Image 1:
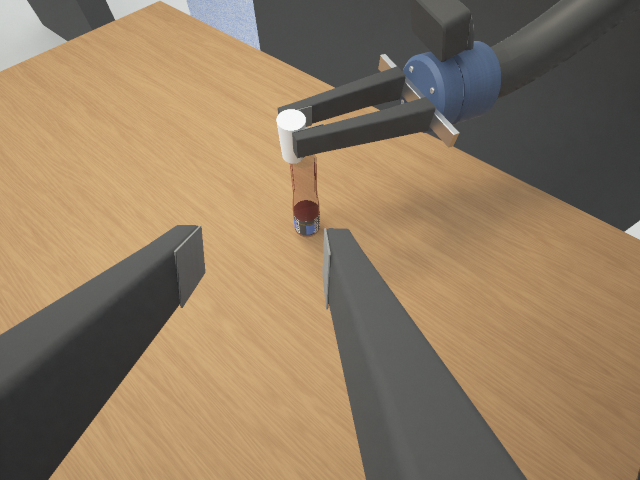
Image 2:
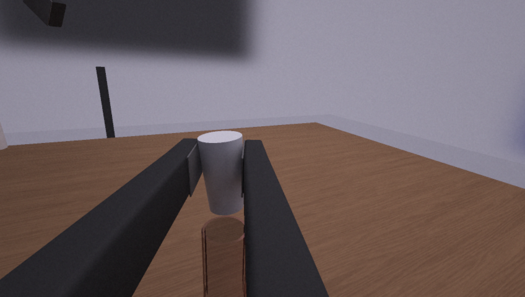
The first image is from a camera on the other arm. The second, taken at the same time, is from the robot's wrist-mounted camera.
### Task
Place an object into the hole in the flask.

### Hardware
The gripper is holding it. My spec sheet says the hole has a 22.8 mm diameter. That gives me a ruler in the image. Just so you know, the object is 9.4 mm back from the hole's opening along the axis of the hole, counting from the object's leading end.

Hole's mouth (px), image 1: (303, 159)
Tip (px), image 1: (293, 155)
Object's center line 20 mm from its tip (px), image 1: (292, 139)
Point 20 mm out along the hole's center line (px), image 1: (301, 143)
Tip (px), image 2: (226, 205)
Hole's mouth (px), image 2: (225, 228)
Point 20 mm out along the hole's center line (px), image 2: (225, 197)
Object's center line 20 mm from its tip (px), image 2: (223, 174)
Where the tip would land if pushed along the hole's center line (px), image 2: (226, 219)
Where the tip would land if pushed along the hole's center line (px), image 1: (294, 162)
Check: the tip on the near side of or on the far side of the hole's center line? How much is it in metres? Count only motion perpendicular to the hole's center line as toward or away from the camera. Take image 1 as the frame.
Near side, 0.003 m
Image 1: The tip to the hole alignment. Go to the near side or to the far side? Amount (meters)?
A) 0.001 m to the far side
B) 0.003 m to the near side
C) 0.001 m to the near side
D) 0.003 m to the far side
D
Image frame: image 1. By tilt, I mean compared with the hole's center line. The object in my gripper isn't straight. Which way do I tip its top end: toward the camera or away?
Away from the camera.
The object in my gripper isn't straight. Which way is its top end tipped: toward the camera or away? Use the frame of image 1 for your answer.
Toward the camera.
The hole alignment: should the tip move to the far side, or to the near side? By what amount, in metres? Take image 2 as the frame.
Near side, 0.009 m
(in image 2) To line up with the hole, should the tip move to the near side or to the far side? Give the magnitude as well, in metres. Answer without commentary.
Near side, 0.009 m
